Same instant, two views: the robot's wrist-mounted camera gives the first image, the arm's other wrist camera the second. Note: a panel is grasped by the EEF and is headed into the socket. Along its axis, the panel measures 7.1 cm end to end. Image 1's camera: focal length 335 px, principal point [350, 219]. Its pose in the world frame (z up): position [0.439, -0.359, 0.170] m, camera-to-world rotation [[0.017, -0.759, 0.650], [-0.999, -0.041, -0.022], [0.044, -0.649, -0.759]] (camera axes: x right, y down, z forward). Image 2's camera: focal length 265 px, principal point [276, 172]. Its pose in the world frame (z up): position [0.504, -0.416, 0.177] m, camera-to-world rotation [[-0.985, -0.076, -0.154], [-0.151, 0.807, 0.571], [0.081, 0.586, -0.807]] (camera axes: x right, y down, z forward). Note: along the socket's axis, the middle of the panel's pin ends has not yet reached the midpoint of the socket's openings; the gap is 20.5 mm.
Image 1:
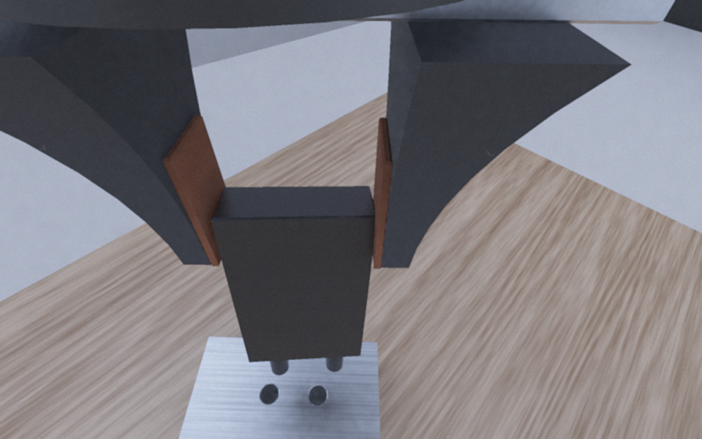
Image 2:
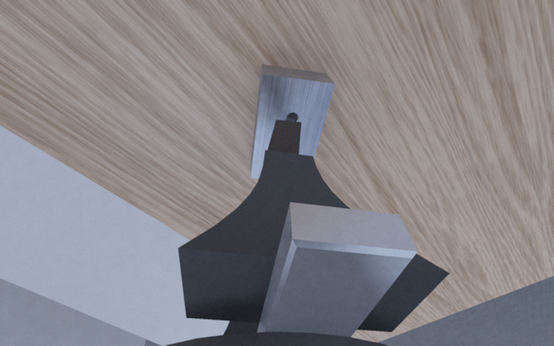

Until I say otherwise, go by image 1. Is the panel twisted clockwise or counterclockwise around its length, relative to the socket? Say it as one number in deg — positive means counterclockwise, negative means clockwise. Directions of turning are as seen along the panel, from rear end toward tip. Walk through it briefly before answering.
Across its tip, its midline runs from [271, 368] to [342, 364]
Matched to the socket, that would run from [272, 365] to [342, 367]
So it's rolled about 6° counterclockwise
So: 6
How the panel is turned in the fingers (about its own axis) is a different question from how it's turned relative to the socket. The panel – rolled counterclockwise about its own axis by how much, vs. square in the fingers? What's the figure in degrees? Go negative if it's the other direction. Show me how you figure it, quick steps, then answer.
Across its tip, its midline runs from [271, 368] to [342, 364]
Square in the fingers, that would run from [272, 364] to [342, 367]
So it's rolled about 6° counterclockwise
So: 6
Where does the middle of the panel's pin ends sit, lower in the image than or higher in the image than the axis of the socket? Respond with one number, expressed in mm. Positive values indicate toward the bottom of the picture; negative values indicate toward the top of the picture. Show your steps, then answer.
Tip at [307, 366], socket at [293, 394]
Gap along the axis ≈ 20.5 mm
Pushed straight in, it lands at [310, 382]
Its miss has a component of 12.0 px toward the top of the picture
Scale that way ≈ 2.78 px/mm
Offset = 12.0 / 2.78 = 4.3 mm
So: -4.3
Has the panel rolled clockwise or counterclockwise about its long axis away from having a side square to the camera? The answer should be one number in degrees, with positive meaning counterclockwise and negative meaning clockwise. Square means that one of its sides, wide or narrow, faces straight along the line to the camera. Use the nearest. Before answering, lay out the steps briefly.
Across its tip, its midline runs from [271, 368] to [342, 364]
Square to the camera, that would run from [271, 370] to [342, 361]
So it's rolled about 4° clockwise
So: -4
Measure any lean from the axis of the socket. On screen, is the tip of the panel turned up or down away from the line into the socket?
down
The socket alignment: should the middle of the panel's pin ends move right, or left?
Left
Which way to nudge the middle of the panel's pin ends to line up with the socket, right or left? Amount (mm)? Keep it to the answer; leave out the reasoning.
Left, 6.2 mm
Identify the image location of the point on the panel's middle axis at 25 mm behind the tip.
[304, 324]
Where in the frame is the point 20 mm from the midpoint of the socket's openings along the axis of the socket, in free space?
[288, 379]
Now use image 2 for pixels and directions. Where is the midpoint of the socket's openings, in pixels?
[289, 131]
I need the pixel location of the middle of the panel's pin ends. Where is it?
[288, 138]
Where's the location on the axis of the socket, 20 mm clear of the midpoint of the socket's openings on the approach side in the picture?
[293, 147]
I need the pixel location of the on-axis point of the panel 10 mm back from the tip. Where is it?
[286, 146]
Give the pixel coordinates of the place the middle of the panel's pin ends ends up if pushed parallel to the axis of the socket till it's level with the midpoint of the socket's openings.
[284, 122]
